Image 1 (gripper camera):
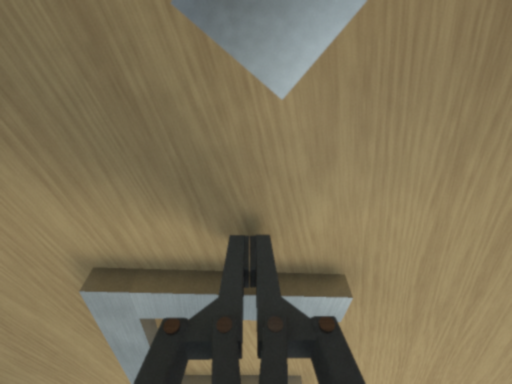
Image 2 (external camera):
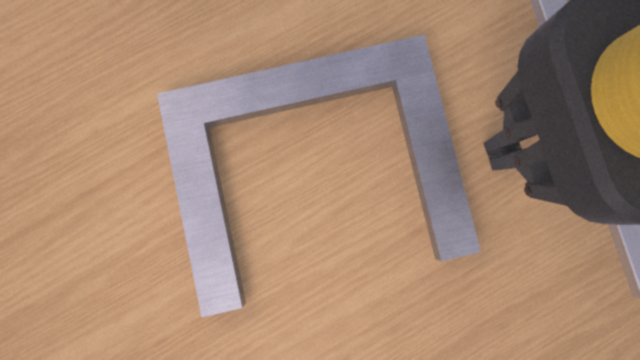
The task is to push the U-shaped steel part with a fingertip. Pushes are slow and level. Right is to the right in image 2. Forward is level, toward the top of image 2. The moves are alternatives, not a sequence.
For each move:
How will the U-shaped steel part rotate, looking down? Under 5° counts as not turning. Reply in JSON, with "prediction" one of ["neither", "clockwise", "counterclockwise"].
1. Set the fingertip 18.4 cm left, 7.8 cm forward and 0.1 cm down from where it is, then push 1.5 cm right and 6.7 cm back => {"prediction": "counterclockwise"}
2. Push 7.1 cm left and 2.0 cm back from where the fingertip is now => {"prediction": "clockwise"}
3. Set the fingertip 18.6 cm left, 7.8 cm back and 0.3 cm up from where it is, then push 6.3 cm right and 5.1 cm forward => {"prediction": "counterclockwise"}
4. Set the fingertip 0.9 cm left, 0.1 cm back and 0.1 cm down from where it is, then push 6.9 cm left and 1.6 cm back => {"prediction": "clockwise"}
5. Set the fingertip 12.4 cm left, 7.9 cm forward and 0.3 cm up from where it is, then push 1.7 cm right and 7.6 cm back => {"prediction": "neither"}
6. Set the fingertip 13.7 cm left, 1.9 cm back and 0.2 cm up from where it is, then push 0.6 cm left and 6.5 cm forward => {"prediction": "clockwise"}
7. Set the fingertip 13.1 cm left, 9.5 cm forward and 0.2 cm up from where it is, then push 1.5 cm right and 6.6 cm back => {"prediction": "neither"}
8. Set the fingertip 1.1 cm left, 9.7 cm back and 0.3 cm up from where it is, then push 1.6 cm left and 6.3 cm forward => {"prediction": "counterclockwise"}
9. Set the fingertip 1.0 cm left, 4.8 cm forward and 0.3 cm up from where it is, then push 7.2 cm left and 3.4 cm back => {"prediction": "neither"}
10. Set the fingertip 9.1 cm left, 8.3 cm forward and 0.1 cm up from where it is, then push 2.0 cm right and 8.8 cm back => {"prediction": "clockwise"}
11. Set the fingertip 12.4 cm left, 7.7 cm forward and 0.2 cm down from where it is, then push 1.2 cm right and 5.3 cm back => {"prediction": "neither"}
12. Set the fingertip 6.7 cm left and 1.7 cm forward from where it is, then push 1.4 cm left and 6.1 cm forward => {"prediction": "counterclockwise"}
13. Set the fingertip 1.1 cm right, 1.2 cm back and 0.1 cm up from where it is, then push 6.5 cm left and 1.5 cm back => {"prediction": "clockwise"}
